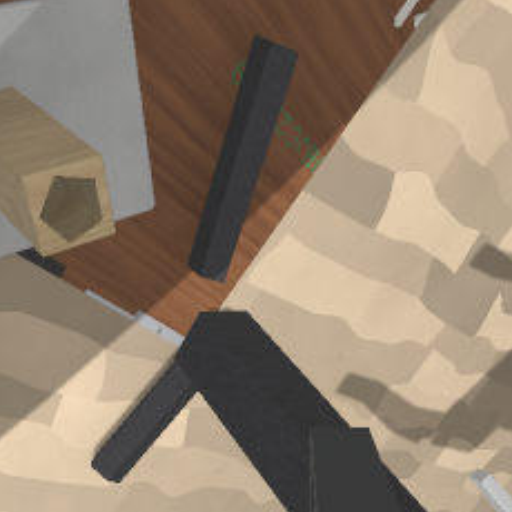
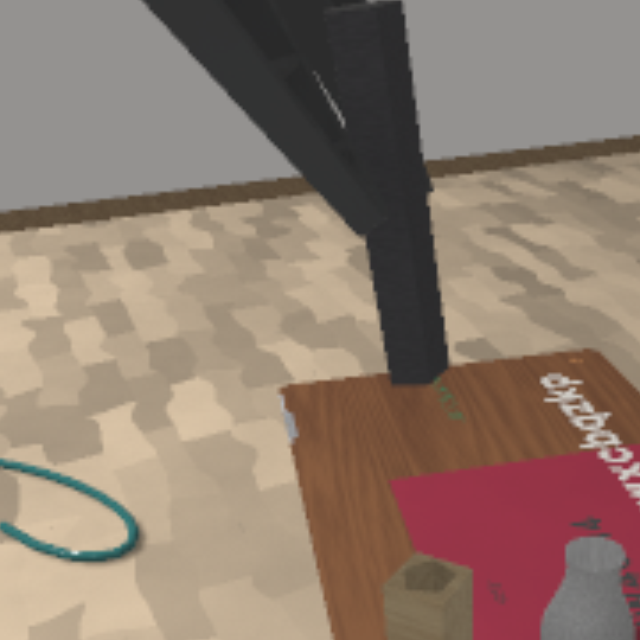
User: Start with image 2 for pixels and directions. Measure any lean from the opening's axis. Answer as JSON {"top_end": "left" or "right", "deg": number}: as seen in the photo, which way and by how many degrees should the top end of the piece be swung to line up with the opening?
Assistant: {"top_end": "right", "deg": 6}

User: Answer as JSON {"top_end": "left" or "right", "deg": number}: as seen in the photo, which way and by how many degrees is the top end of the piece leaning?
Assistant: {"top_end": "left", "deg": 6}

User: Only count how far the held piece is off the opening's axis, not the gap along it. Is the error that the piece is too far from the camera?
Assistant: No

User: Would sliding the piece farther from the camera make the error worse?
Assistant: No

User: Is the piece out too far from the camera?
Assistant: No
